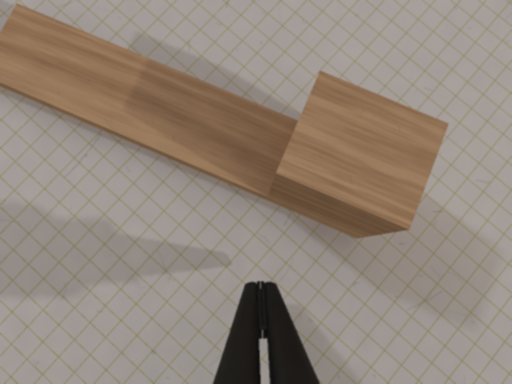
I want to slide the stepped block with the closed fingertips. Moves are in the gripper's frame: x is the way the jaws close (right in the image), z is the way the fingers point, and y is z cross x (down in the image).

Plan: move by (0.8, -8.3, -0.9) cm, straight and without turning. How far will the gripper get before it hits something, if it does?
About 3.7 cm
